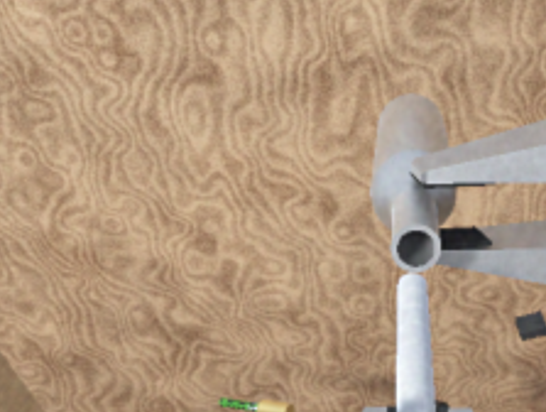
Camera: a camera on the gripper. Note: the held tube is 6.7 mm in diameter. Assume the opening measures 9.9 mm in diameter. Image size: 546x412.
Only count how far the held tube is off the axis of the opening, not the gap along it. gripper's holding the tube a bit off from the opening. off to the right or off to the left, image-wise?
to the left
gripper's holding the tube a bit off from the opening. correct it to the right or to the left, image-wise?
to the right
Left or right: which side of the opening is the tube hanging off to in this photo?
left
